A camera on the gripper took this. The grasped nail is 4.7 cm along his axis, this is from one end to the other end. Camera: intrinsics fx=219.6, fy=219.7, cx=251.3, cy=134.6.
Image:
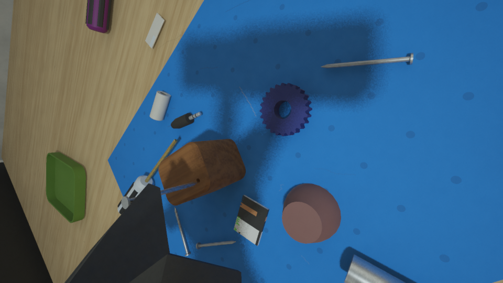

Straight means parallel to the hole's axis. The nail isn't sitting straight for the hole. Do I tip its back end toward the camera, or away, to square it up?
Away
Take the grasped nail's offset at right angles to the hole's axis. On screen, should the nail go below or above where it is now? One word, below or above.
above
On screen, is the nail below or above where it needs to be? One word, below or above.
below
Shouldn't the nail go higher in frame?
Yes
